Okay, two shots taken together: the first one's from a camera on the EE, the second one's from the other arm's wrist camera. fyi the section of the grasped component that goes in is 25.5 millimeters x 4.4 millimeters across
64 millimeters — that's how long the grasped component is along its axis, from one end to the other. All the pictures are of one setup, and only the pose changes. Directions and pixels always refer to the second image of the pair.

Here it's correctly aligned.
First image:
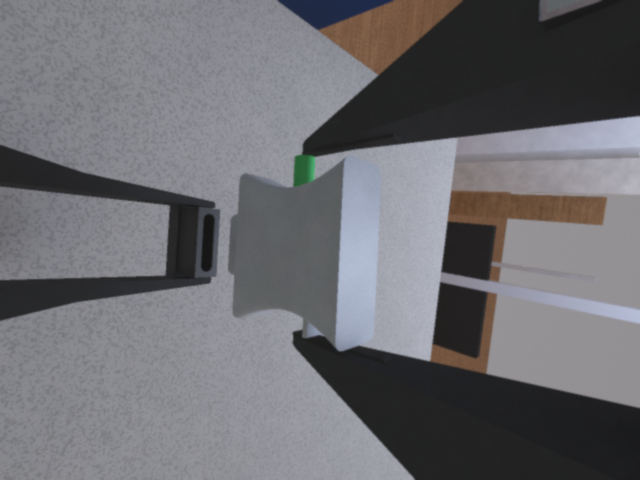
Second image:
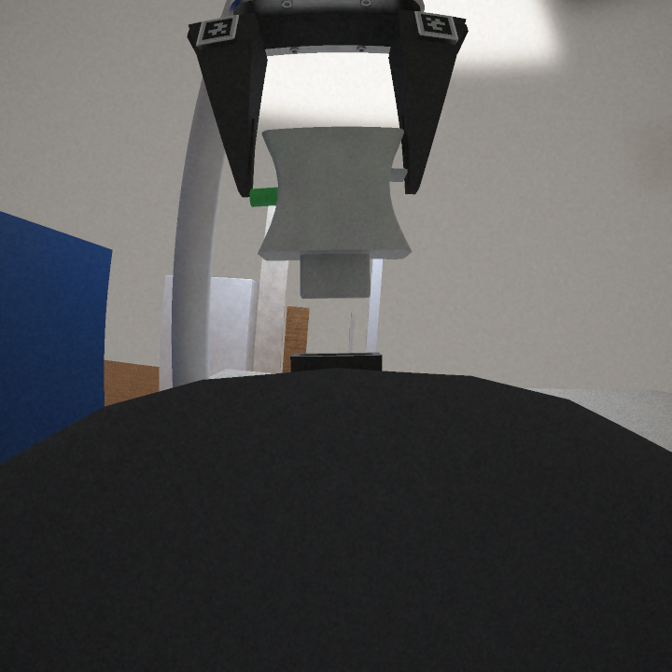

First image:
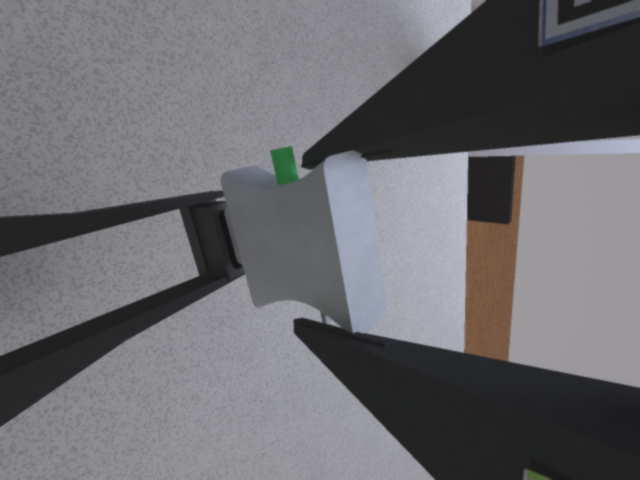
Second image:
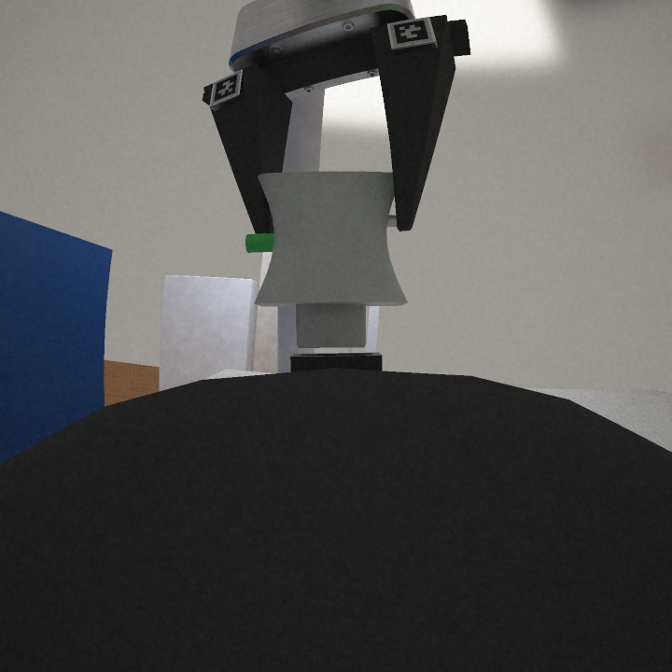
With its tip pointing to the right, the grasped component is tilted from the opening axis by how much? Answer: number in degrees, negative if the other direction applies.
-0.5
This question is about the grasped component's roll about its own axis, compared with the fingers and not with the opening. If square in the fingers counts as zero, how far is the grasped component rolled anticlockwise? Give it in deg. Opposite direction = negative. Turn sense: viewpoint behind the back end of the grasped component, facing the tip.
22.0
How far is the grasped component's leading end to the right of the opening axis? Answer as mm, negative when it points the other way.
-1.8
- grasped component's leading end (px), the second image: [331, 347]
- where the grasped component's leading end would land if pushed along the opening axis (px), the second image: [331, 354]
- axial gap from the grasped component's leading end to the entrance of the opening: 2.5 mm

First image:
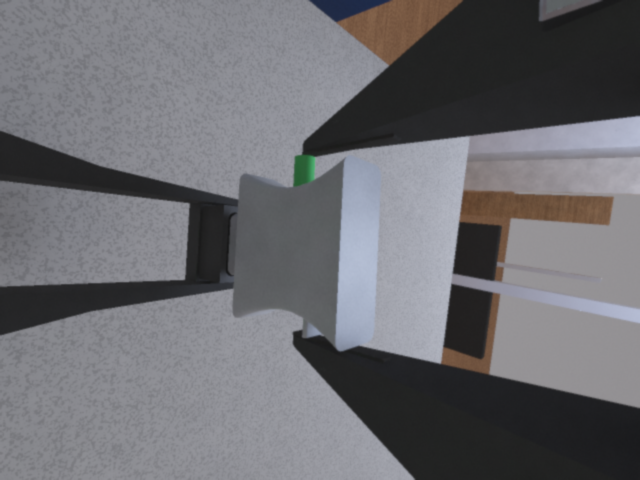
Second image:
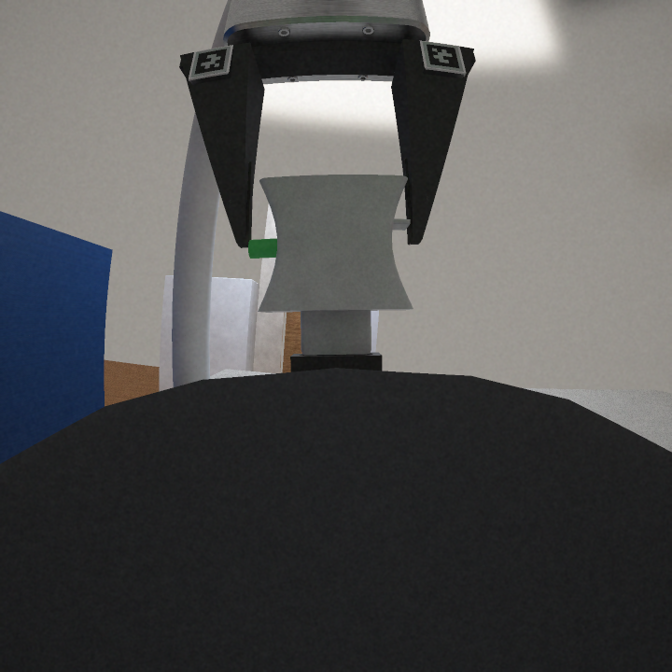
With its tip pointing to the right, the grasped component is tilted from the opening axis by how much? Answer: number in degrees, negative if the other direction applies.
0.1
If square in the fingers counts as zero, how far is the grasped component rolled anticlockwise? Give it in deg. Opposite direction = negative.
0.0
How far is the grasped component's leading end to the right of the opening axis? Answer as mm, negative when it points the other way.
0.1
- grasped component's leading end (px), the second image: [336, 354]
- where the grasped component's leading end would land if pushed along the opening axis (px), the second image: [336, 354]
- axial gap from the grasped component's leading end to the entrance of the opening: 0.2 mm

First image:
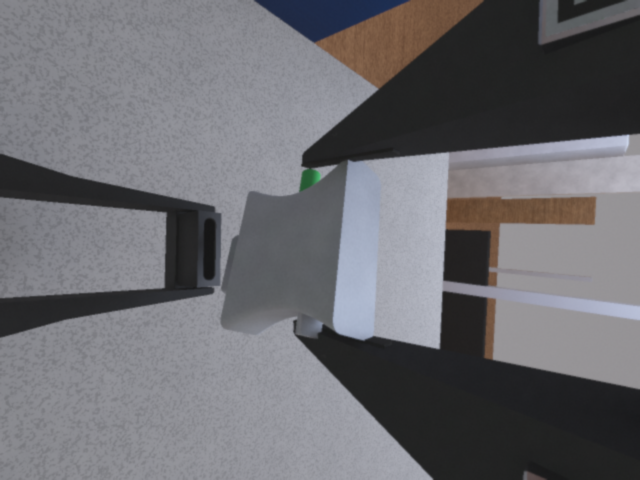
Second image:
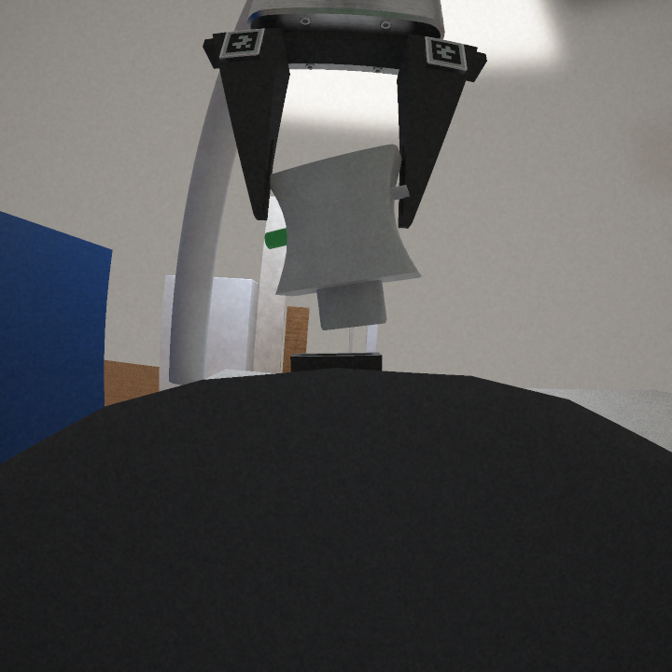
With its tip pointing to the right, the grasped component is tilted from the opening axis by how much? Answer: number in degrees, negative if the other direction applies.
6.1
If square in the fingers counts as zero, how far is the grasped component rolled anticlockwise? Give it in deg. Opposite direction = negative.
-18.2
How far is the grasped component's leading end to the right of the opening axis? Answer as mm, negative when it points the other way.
6.5
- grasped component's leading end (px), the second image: [353, 326]
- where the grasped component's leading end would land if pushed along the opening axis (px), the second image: [353, 353]
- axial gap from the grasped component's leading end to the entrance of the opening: 9.8 mm
